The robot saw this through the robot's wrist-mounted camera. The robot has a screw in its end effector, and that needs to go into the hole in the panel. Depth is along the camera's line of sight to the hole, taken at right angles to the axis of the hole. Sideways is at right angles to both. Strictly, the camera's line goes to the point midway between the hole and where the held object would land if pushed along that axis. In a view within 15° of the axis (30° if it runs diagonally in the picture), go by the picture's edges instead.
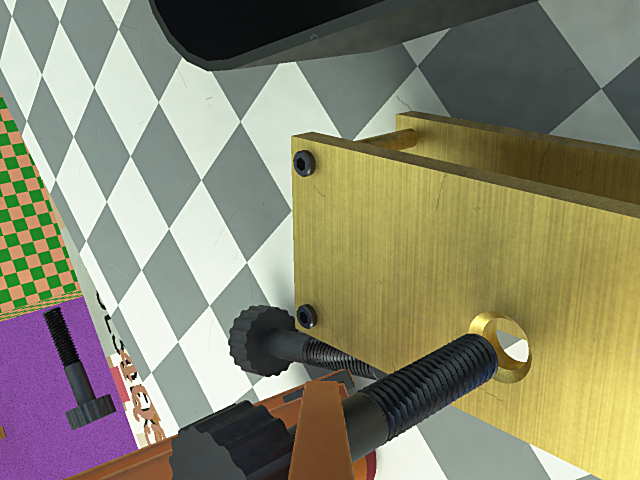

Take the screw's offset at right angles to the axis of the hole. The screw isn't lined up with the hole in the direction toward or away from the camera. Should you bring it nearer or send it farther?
Nearer
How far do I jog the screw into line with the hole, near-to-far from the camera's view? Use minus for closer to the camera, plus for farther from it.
-1.4 mm
